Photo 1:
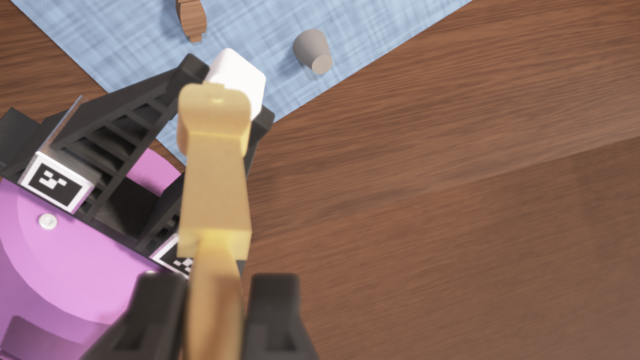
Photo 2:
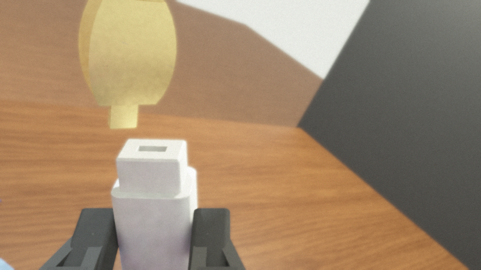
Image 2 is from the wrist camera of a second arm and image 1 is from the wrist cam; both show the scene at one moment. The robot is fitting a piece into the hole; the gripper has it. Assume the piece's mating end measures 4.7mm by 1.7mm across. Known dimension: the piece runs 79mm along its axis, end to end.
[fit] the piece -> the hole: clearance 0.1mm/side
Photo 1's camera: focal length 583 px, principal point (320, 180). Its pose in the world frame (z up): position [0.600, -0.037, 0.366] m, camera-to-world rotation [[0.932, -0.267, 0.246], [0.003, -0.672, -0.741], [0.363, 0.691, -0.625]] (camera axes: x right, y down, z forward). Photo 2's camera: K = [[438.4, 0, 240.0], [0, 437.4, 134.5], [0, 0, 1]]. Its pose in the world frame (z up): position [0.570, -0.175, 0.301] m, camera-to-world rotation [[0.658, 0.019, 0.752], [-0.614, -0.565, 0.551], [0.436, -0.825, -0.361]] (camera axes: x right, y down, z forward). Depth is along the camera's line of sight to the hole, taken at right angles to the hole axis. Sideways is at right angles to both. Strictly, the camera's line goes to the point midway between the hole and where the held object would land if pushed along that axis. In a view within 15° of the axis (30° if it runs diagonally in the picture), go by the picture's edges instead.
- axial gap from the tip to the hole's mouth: 2 mm
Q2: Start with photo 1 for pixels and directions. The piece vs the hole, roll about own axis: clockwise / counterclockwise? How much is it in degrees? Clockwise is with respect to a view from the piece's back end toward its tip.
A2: counterclockwise, 30 degrees
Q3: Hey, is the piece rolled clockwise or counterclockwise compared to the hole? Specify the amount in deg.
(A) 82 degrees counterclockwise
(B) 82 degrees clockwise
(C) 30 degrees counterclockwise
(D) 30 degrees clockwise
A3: C
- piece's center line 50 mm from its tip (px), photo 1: (214, 249)
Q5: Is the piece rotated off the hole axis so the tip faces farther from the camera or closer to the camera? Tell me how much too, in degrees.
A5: closer, 3 degrees
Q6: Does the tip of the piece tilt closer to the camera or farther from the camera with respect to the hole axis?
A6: closer
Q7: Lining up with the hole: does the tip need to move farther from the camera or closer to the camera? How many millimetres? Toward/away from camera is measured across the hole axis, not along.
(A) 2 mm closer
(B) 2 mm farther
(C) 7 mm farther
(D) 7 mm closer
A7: C
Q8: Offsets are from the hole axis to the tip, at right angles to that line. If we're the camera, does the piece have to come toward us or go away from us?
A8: away from us
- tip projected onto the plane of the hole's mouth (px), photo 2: (123, 133)
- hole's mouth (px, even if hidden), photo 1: (223, 117)
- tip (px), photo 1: (213, 85)
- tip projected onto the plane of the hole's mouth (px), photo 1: (214, 82)
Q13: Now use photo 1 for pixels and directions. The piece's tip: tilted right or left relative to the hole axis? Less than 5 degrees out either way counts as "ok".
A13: left
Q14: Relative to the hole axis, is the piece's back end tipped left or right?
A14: right
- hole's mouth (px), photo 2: (151, 148)
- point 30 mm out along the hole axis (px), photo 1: (202, 190)
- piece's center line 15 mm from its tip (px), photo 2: (127, 45)
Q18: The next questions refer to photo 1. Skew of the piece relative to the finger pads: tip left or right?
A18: left
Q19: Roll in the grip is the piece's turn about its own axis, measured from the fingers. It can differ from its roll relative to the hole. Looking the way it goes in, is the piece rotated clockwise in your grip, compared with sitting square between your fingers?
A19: Yes
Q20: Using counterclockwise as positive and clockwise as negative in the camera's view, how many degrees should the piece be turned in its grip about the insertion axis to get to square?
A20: +13°
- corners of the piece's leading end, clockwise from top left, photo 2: (107, 124), (133, 123), (136, 127), (110, 129)
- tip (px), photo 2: (122, 126)
